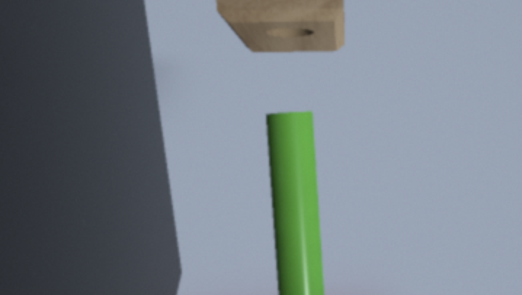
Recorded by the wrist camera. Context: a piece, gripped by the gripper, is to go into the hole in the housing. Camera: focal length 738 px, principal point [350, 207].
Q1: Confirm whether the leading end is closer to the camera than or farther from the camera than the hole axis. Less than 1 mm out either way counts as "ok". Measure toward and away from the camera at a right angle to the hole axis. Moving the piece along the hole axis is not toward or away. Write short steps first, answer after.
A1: Leading end at [289, 113], hole at [289, 32]
Gap along the axis ≈ 12.2 mm
Pushed straight in, it lands at [287, 29]
Its miss has a component of 3.7 px closer to the camera
Scale that way ≈ 1.28 px/mm
Offset = 3.7 / 1.28 = 2.9 mm
Answer: closer
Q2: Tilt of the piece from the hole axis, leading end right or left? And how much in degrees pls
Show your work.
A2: Leading end at [289, 113]
20 mm back along its center line: [298, 247]
If it were straight, that would be at [292, 248]
The difference has a component of 6.1 px right
At about 6.73 px/mm, that's 6.1 / 6.73 = 0.9 mm
Its back end leans asin(0.9 / 20) = 3° that way, so its leading end points left
Answer: 3 degrees left
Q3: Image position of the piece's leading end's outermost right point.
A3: [312, 111]
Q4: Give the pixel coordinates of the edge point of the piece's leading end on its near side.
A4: [289, 112]
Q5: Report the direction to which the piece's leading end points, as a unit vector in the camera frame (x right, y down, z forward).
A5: [-0.06, -0.99, -0.10]
